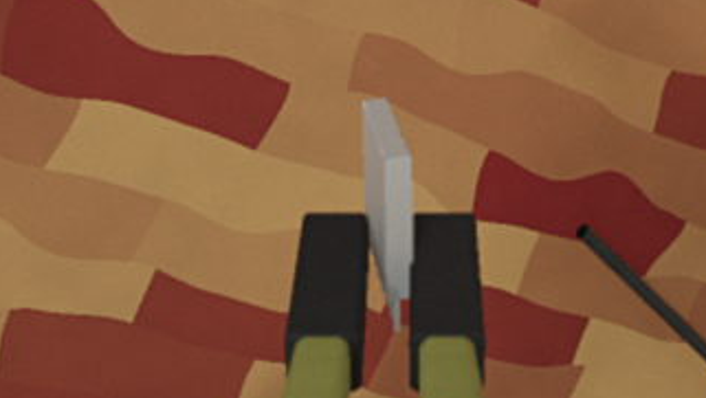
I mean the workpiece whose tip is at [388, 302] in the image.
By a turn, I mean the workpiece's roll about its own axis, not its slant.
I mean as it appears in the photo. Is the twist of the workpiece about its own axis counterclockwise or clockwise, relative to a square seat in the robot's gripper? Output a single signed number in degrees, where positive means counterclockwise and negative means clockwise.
15
